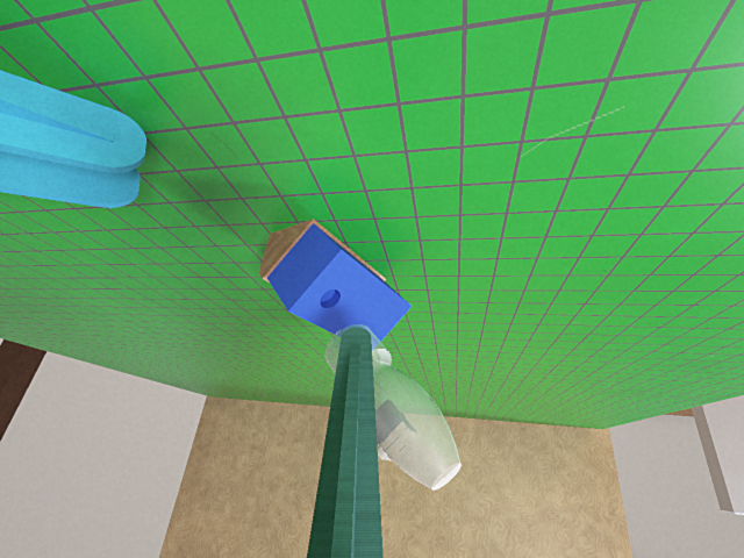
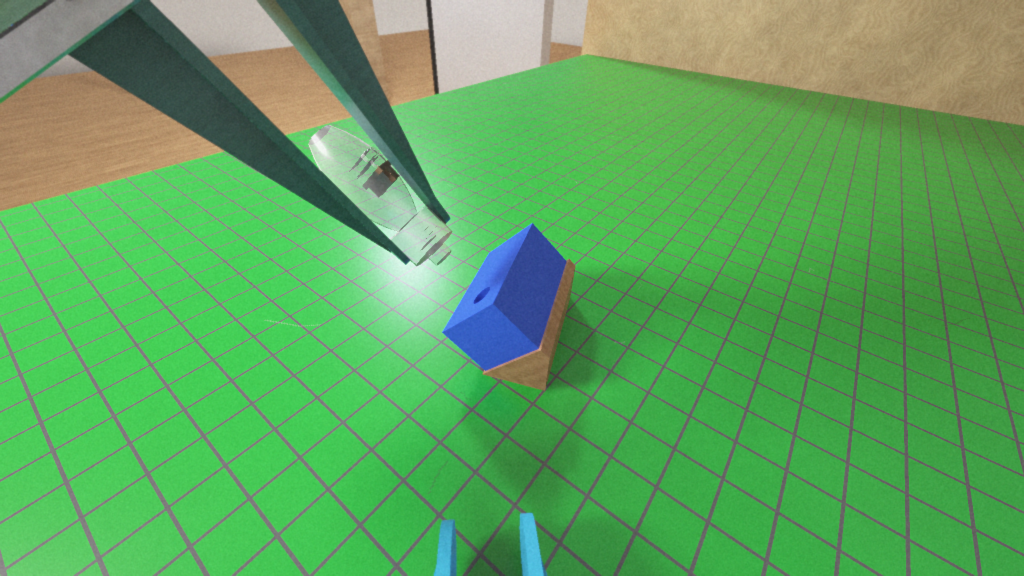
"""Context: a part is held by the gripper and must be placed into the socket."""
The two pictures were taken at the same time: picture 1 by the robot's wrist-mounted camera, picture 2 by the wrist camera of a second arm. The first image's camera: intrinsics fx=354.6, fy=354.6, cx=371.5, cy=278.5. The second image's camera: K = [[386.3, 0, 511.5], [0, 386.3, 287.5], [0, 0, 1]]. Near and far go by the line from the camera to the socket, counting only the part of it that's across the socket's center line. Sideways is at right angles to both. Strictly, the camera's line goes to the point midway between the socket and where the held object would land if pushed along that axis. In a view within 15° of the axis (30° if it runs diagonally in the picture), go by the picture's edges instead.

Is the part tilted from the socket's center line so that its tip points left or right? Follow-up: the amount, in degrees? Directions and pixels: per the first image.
Right, 1°
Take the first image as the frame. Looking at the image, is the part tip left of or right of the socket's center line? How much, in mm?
Left, 5.6 mm
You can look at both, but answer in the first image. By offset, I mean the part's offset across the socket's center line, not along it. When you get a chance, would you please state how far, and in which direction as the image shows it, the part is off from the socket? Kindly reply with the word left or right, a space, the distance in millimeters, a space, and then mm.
left 5.6 mm
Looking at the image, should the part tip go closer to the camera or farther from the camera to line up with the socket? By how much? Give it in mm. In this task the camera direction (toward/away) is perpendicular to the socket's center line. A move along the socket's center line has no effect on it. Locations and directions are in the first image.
Farther, 3.3 mm
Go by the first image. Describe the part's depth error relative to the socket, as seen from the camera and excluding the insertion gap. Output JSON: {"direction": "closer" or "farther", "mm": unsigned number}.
{"direction": "closer", "mm": 3.3}
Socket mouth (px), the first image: (330, 298)
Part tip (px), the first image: (342, 336)
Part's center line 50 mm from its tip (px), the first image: (427, 450)
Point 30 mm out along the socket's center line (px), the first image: (367, 343)
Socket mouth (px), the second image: (481, 295)
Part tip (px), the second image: (444, 258)
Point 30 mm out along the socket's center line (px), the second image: (428, 243)
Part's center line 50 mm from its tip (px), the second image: (338, 154)
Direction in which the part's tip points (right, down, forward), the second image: [0.66, 0.68, 0.32]
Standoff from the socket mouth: 22.8 mm
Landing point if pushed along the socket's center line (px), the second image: (485, 298)
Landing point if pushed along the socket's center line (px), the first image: (316, 302)
